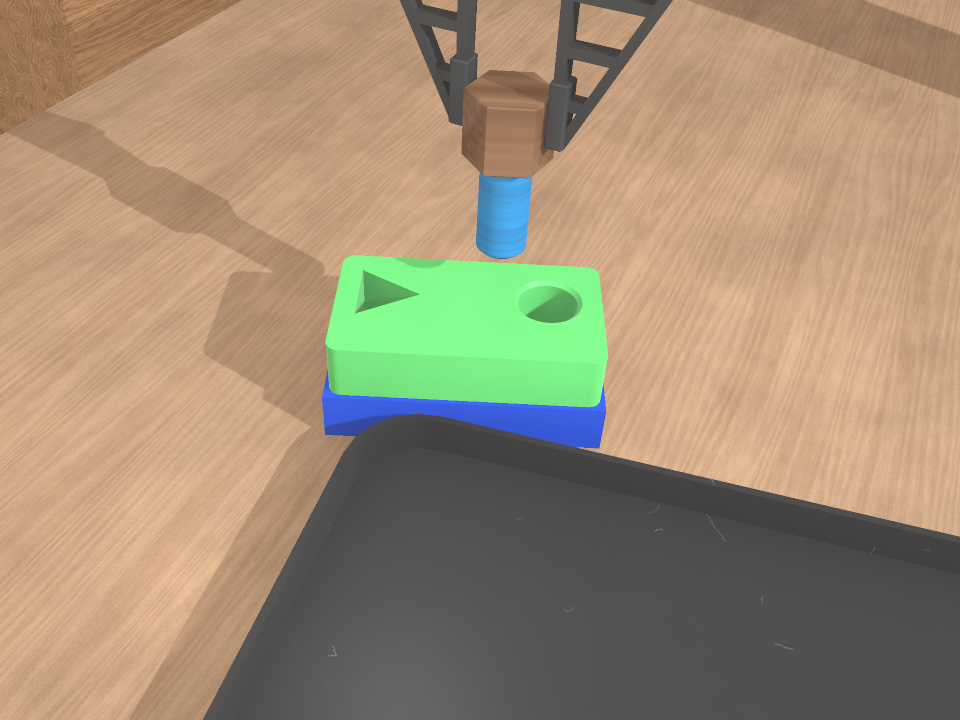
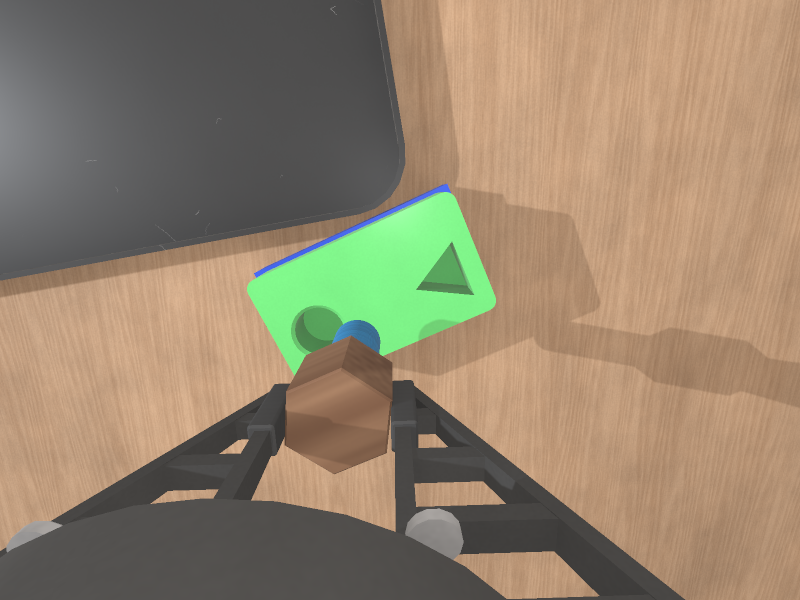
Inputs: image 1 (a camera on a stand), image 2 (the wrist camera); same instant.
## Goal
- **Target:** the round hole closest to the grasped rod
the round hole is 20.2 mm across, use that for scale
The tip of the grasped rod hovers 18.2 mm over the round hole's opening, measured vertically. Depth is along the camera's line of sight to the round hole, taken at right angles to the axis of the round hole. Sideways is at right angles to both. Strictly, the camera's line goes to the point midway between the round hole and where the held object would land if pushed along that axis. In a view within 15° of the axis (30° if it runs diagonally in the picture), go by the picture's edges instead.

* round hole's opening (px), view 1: x=548, y=301
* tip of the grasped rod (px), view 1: x=500, y=246
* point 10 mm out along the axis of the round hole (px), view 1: x=551, y=277
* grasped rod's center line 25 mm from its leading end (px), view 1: x=505, y=179
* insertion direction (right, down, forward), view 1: [-0.05, 0.75, 0.66]
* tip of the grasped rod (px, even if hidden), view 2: x=357, y=340
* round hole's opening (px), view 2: x=319, y=332
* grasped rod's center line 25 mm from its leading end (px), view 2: x=350, y=369
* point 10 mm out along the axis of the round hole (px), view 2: x=314, y=341
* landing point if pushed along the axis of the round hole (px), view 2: x=361, y=324
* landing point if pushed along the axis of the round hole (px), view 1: x=497, y=290
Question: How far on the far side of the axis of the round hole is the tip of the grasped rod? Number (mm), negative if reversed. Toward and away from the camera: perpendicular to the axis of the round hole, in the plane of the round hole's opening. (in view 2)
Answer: -9.5
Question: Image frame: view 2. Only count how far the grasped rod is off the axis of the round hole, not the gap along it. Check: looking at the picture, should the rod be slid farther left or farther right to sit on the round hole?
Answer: Farther left
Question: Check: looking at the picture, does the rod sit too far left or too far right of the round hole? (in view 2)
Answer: Too far right
